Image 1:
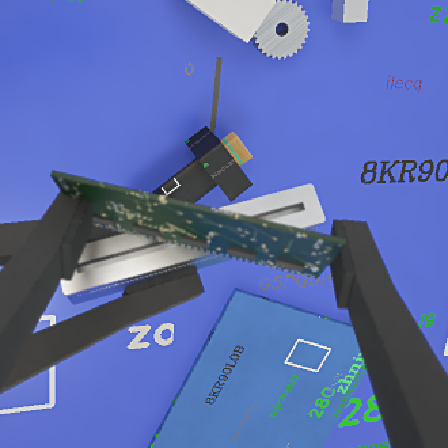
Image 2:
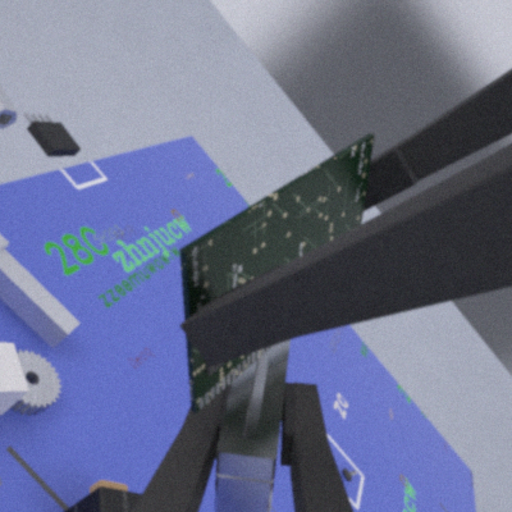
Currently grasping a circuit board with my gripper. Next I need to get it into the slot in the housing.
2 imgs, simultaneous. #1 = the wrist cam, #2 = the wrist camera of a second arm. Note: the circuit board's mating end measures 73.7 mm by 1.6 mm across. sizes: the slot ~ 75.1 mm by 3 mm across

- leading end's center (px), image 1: (198,248)
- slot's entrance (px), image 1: (194,236)
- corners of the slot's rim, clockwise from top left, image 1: (76,263), (302,201), (305,210), (78,273)
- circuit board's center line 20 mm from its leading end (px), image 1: (197,232)
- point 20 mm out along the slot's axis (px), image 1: (199,219)
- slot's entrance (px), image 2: (265,342)
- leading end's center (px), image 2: (284,333)
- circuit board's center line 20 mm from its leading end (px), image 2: (287,272)
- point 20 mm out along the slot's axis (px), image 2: (271,280)
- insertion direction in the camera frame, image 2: [-0.07, 0.83, 0.55]
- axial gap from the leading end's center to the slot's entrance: 4 mm
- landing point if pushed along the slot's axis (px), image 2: (282,344)
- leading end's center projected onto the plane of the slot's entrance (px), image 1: (197,250)

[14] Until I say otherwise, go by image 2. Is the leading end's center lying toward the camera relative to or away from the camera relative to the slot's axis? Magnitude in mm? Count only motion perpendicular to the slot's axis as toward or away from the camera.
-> 0 mm

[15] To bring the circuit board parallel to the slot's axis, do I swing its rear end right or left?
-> right

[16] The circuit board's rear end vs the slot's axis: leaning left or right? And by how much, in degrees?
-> left, 2°

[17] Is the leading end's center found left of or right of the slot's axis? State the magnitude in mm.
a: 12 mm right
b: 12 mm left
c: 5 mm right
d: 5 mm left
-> c

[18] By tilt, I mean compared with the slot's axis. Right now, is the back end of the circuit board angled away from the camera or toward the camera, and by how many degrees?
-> Toward the camera, 5 degrees

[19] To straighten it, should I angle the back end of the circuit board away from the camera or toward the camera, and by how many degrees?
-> Away from the camera, 5 degrees

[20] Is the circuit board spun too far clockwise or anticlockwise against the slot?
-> clockwise

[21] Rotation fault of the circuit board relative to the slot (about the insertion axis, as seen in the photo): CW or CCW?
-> CW

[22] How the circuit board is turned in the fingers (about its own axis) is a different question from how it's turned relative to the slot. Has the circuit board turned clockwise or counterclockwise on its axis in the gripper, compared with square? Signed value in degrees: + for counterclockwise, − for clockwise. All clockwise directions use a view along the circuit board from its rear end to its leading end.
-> -8
